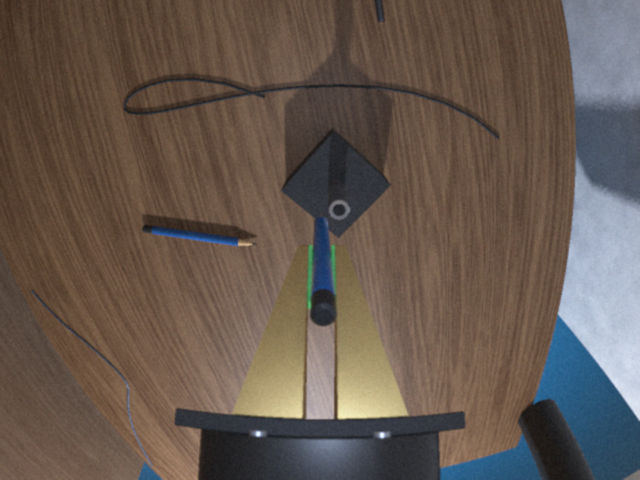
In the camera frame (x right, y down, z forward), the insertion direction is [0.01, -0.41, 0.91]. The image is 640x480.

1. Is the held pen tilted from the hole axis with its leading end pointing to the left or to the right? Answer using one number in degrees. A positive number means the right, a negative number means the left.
-1

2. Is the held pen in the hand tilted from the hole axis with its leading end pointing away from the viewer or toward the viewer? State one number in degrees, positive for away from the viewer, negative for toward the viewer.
6

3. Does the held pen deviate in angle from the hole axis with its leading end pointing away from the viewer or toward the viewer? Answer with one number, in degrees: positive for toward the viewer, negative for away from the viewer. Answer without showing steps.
-6

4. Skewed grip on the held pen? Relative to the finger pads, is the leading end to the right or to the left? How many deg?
1° left

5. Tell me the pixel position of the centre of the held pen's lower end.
(320, 215)

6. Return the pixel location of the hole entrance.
(339, 210)

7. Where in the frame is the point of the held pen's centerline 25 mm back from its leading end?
(321, 227)

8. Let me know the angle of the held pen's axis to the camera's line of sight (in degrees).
14

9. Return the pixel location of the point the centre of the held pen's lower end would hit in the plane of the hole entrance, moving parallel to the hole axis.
(320, 210)

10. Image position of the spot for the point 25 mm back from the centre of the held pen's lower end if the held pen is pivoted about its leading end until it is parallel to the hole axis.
(320, 232)
